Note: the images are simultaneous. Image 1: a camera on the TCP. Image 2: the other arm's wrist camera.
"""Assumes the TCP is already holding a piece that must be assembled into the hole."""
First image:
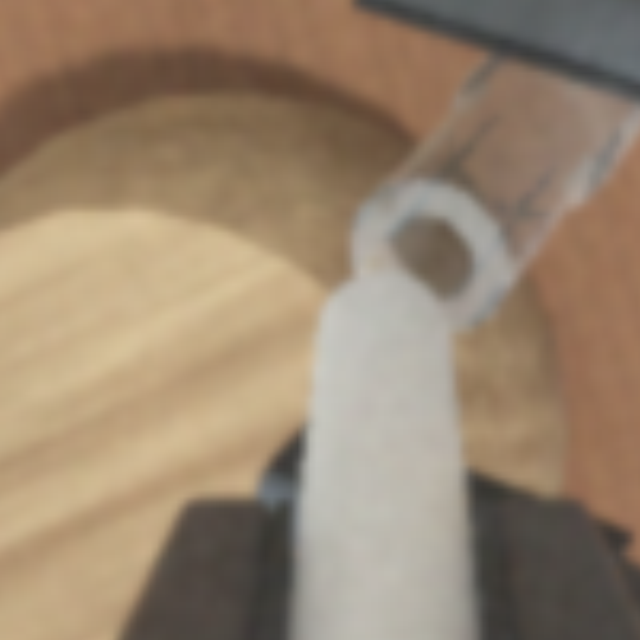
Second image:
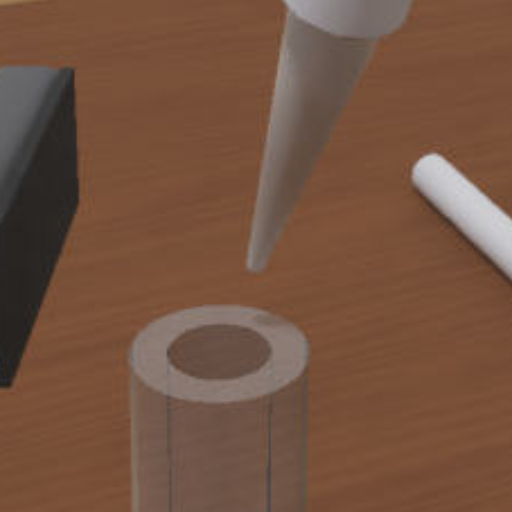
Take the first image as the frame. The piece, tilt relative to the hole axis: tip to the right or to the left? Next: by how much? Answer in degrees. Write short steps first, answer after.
Tip at (383, 249)
50 mm back along its center line: (383, 404)
If it were straight, that would be at (165, 497)
The difference has a component of 206.2 px to the right
At about 12.86 px/mm, that's 206.2 / 12.86 = 16.0 mm
Its tail end leans asin(16.0 / 50) = 19° that way, so its tip points to the left
=> left, 19 deg

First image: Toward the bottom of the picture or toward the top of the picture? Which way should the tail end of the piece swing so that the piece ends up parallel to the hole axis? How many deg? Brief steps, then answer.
Tip at (383, 249)
50 mm back along its center line: (383, 404)
If it were straight, that would be at (165, 497)
The difference has a component of 105.8 px toward the top of the picture
At about 12.08 px/mm, that's 105.8 / 12.08 = 8.8 mm
Its tail end leans asin(8.8 / 50) = 10° that way, so its tip points toward the bottom of the picture
=> down, 10 deg

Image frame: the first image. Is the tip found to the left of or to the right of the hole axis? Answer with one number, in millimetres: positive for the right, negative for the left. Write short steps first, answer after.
Tip at (383, 249), hole at (428, 258)
Gap along the axis ≈ 6.9 mm
Pushed straight in, it lands at (407, 221)
Its miss has a component of 21.0 px to the left
Scale that way ≈ 10.09 px/mm
Offset = 21.0 / 10.09 = 2.1 mm
=> -2.1

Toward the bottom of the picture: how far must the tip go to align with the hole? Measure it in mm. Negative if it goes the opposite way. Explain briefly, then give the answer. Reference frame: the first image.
Tip at (383, 249), hole at (428, 258)
Gap along the axis ≈ 6.9 mm
Pushed straight in, it lands at (407, 221)
Its miss has a component of 33.8 px toward the top of the picture
Scale that way ≈ 9.71 px/mm
Offset = 33.8 / 9.71 = 3.5 mm
=> 3.5

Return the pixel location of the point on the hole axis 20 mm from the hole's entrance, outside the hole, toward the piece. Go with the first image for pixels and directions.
(357, 343)

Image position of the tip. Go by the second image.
(255, 265)

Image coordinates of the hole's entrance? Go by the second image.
(219, 351)

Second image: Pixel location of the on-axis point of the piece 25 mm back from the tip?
(325, 48)

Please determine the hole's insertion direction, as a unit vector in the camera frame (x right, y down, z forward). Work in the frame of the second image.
[-0.02, 0.96, 0.28]

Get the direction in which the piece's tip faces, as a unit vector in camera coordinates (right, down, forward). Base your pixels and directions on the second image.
[-0.25, 0.81, 0.53]

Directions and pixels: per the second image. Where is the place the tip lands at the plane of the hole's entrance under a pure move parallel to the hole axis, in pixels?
(255, 335)

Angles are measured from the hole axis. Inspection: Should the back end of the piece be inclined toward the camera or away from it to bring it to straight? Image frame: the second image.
The back end should be inclined 17° away from the camera.

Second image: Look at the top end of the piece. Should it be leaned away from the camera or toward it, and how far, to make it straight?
Away from the camera, 17 degrees
